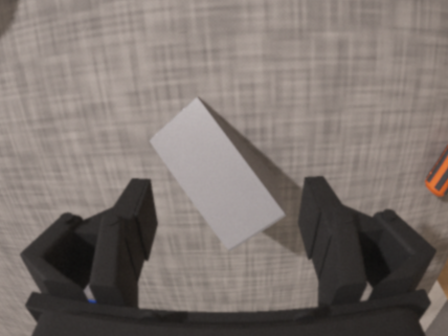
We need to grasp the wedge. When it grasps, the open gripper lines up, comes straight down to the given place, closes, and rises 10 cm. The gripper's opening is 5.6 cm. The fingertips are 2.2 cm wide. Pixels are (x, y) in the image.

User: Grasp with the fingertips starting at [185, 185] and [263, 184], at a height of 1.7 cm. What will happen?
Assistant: A finger hits the wedge on the way in.
